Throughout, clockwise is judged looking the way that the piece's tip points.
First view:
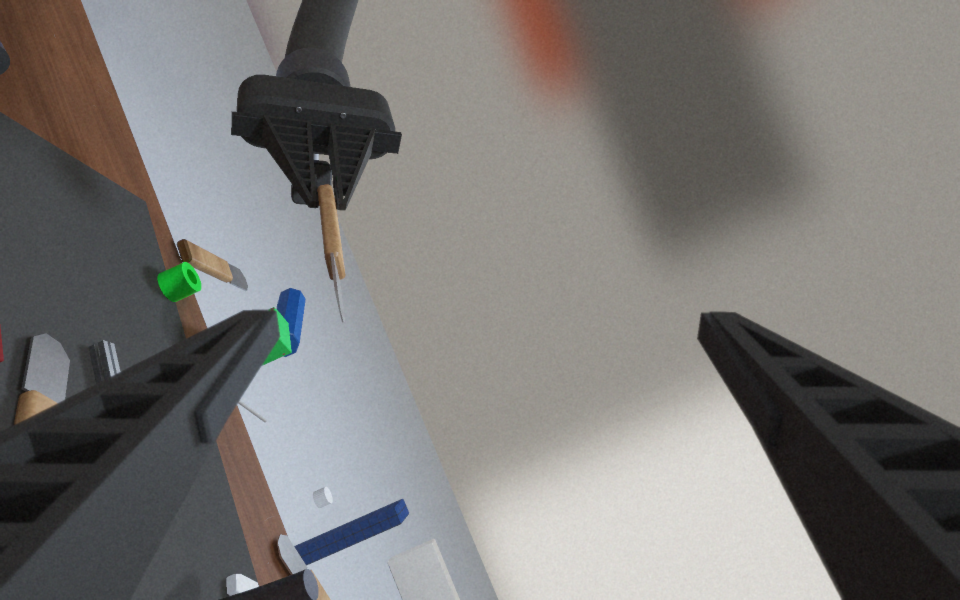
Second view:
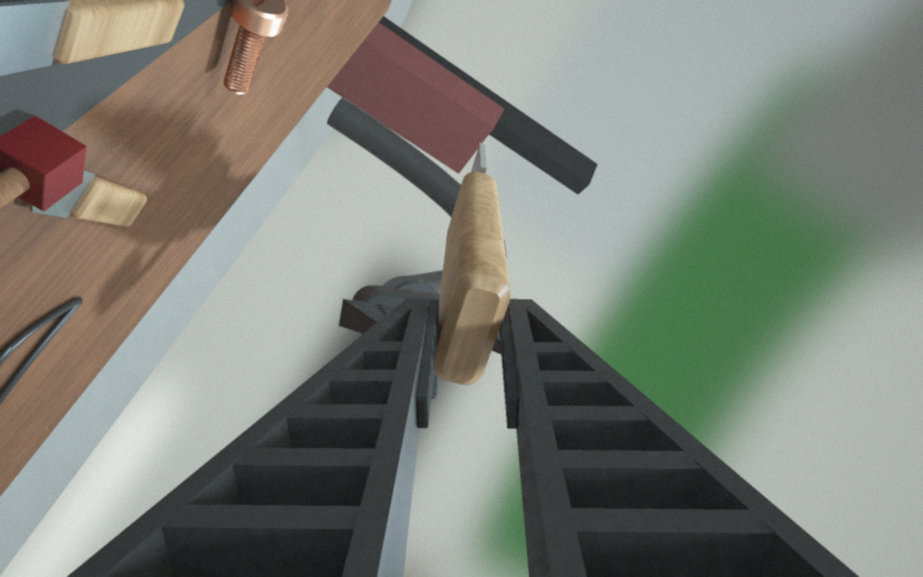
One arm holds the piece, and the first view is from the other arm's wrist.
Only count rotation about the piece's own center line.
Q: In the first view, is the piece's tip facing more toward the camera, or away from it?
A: Toward
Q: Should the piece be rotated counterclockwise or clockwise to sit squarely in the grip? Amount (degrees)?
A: Counterclockwise, 16.5°
